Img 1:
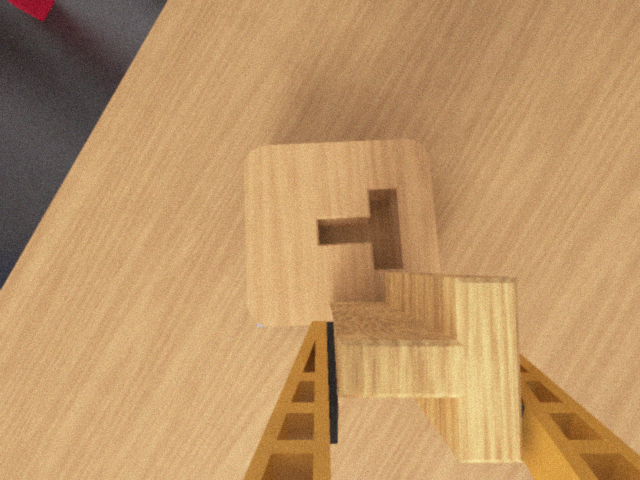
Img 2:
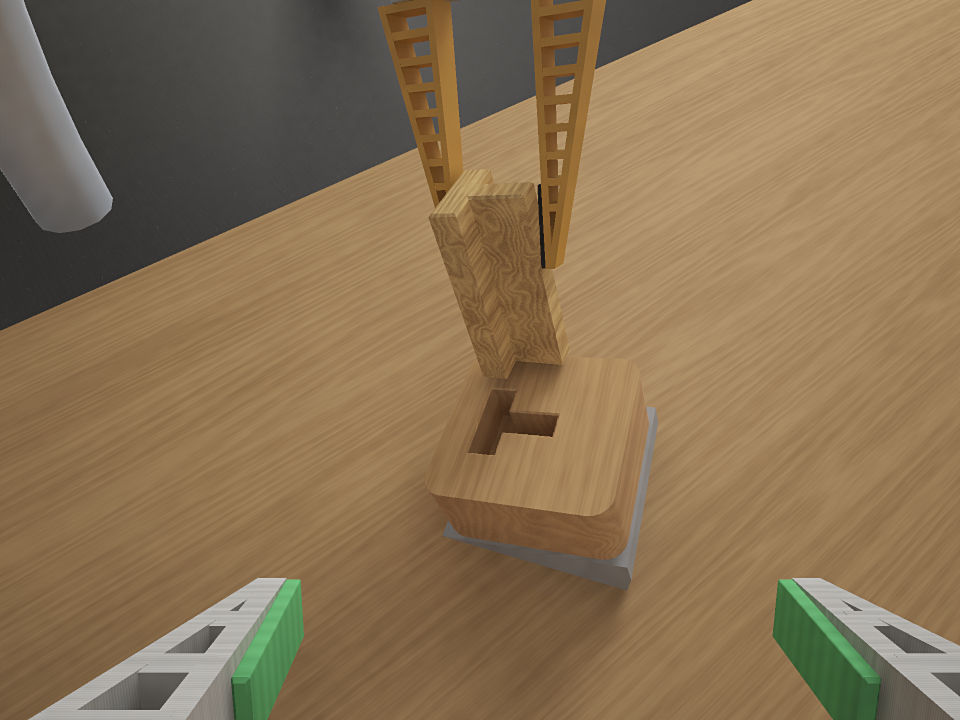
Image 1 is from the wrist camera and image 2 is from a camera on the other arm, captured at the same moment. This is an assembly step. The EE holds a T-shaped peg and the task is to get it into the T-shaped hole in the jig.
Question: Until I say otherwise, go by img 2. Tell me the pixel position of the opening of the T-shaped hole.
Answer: (516, 422)
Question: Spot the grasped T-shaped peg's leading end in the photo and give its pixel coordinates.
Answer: (531, 355)
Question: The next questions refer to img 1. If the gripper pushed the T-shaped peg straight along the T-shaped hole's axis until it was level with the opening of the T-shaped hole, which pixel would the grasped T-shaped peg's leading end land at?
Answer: (370, 315)
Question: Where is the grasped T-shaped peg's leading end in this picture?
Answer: (371, 315)
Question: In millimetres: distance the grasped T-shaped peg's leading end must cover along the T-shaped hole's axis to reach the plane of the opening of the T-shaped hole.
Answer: 3.6 mm
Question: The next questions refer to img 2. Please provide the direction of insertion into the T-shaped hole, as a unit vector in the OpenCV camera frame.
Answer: [0.29, 0.66, 0.69]
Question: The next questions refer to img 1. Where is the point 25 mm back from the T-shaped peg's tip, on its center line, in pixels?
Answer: (379, 322)
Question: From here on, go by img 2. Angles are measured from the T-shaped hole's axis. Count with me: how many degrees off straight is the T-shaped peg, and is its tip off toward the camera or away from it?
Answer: 4 degrees, toward the camera.
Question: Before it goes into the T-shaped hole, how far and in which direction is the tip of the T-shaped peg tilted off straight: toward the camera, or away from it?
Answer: 4° toward the camera
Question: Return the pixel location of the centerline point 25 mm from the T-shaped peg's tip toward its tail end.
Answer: (521, 321)
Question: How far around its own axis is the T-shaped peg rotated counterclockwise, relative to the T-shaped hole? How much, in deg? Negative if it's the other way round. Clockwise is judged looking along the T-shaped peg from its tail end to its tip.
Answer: -3
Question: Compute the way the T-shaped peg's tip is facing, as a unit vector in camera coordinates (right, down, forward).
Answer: [0.25, 0.73, 0.64]
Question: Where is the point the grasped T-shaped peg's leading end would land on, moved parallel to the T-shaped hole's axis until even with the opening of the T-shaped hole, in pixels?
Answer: (532, 359)
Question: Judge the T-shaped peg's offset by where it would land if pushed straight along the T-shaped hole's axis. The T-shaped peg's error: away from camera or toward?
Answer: Away from the camera.
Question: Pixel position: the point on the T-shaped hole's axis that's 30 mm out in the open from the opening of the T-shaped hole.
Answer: (500, 385)
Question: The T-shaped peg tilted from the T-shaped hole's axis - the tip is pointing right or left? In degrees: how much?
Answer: 3 degrees left
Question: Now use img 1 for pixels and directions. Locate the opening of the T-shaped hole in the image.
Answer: (359, 229)
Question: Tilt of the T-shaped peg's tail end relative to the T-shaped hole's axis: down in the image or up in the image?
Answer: down
